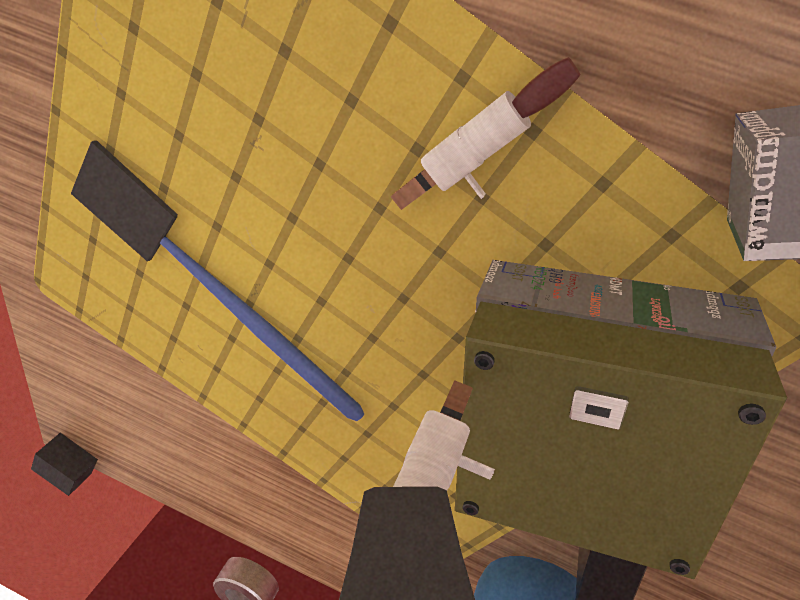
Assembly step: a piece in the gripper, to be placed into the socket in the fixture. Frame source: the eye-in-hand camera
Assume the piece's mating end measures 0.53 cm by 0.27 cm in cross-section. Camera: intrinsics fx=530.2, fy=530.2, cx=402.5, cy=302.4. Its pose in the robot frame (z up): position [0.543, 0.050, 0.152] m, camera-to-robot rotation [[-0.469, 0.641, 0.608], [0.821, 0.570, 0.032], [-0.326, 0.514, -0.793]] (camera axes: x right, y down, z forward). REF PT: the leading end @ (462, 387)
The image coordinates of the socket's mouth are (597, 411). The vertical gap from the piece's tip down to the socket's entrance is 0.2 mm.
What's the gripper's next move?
Twist the piece 12 degrees anticlockwise, as seen from its rear end. Move the piece 34 mm to the right and 3 mm toward the viewer. Then guide it straight in.
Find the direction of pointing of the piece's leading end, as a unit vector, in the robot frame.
[-0.01, 0.02, -1.00]
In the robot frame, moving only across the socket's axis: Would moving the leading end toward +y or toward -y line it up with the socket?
+y
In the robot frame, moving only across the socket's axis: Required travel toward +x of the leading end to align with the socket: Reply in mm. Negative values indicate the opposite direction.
-19
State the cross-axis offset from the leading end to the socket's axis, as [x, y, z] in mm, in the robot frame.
[-18.8, 29.0, 0.0]
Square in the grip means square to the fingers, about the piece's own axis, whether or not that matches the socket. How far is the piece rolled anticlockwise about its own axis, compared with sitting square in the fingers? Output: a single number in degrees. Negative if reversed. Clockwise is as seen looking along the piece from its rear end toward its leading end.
-12
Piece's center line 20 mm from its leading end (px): (440, 439)
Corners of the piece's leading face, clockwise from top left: (454, 379), (473, 387), (470, 394), (452, 386)
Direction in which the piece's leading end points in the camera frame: [0.35, -0.51, 0.79]
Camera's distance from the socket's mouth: 14.4 cm
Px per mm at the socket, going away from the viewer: 3.0
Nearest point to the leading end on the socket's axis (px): (597, 411)
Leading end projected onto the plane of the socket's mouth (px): (462, 386)
